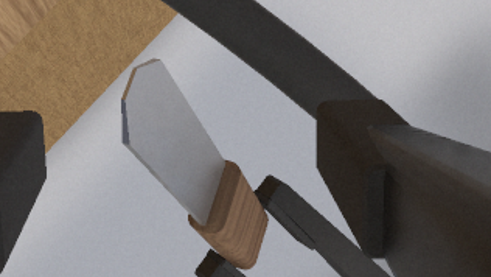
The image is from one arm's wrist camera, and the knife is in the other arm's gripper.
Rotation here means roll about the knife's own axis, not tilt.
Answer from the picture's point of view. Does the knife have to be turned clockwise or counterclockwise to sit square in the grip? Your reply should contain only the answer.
clockwise

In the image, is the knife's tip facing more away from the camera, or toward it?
toward

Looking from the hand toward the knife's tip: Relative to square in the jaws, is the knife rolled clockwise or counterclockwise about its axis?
clockwise

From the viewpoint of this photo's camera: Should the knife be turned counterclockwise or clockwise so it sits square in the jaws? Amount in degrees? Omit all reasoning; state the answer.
20.4° clockwise
